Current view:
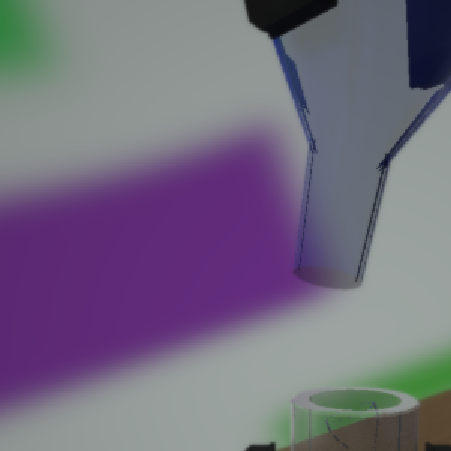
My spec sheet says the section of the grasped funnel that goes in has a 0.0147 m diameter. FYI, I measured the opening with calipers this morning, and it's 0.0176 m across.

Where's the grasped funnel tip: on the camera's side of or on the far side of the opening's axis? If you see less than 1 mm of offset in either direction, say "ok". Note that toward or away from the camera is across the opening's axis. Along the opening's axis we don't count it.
Camera's side
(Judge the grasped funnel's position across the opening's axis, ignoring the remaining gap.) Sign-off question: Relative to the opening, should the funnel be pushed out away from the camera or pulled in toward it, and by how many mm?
Out away from the camera, 6.1 mm
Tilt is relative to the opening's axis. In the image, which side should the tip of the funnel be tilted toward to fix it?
Right
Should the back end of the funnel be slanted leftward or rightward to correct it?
It should be slanted leftward.
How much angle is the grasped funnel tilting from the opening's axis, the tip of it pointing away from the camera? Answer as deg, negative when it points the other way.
-16.1
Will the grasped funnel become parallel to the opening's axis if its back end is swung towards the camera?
Yes
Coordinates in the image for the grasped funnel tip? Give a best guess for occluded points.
(327, 278)
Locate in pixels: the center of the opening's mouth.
(355, 398)
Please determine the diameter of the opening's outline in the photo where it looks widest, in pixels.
92
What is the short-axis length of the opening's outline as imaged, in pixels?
21
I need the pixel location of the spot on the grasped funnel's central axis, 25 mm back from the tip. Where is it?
(351, 143)
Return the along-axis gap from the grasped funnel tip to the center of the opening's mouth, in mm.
22.3
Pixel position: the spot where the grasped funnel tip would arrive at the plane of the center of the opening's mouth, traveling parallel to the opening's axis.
(325, 405)
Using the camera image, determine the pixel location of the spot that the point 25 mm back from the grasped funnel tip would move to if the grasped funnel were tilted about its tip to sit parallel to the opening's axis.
(329, 122)
